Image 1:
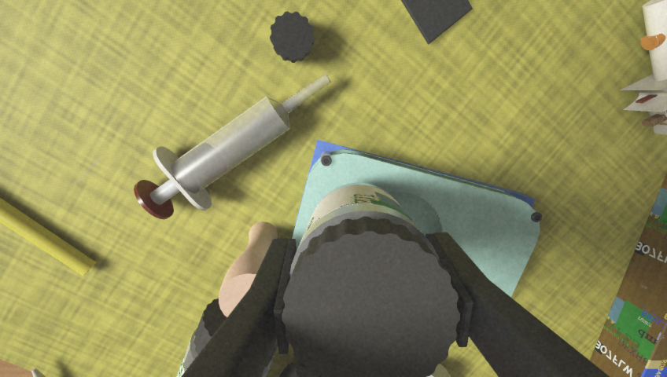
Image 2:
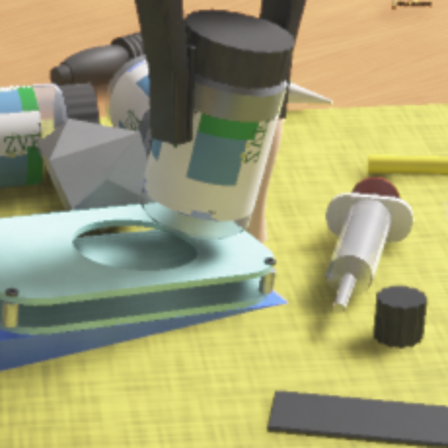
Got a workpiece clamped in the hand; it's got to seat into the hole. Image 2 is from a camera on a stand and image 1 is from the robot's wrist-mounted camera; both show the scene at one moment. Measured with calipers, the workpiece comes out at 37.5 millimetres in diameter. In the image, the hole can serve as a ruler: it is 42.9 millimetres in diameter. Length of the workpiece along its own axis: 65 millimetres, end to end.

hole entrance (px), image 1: [393, 238]
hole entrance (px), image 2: [135, 244]
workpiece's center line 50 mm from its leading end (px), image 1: [365, 283]
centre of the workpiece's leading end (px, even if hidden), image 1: [357, 228]
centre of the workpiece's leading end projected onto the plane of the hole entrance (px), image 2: [189, 243]
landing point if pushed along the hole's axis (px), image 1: [355, 219]
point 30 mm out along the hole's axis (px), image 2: [144, 159]
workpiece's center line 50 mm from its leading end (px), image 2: [228, 75]

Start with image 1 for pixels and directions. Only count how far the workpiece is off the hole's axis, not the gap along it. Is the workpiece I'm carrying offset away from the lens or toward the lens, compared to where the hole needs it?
It's offset toward the lens.
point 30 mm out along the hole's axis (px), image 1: [410, 274]

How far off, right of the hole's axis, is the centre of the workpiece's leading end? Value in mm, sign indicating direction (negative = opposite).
-12.6
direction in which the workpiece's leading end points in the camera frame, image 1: [0.04, -0.15, 0.99]

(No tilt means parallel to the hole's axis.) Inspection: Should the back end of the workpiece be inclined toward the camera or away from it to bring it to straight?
The back end should be inclined 7° away from the camera.

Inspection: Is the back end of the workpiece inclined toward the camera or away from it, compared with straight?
The back end is inclined 7° toward the camera.
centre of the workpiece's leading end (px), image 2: [193, 215]
